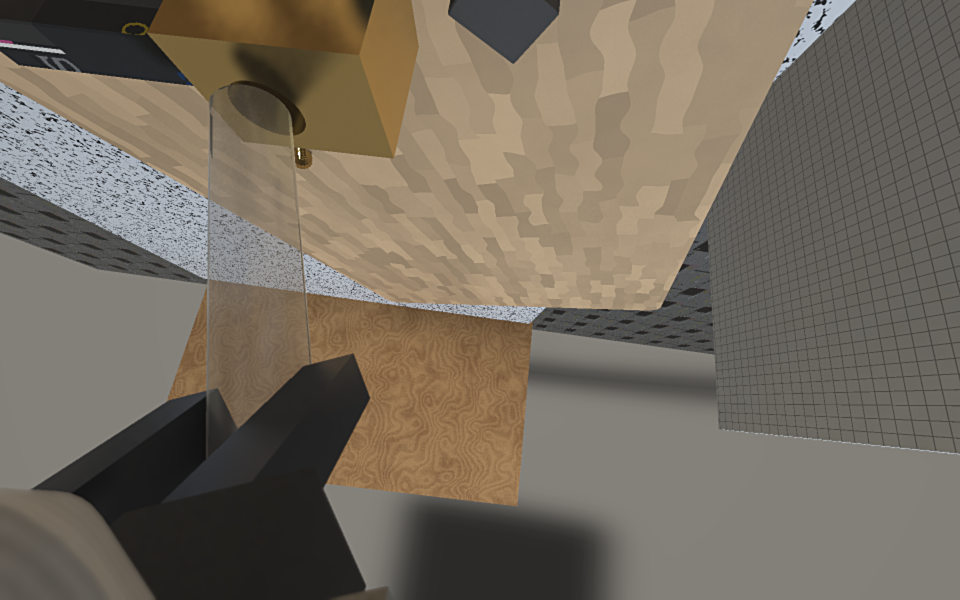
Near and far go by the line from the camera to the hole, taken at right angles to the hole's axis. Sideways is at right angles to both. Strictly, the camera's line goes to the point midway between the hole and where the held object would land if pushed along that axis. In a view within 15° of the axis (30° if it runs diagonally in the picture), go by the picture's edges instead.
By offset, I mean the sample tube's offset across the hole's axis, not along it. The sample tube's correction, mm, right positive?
3.6 mm
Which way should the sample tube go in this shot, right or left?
It should go right.
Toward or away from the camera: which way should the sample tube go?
Away from the camera
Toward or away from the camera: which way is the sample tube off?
Toward the camera
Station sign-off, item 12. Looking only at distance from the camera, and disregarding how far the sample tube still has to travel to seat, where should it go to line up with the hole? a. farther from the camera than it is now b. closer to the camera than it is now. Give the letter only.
a
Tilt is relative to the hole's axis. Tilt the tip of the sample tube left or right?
Right
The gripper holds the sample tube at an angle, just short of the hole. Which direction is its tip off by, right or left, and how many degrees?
Left, 14 degrees
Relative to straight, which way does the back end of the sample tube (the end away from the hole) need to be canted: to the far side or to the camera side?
Far side
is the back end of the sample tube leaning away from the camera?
no
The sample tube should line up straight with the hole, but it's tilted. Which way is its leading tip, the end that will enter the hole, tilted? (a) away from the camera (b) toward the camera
a
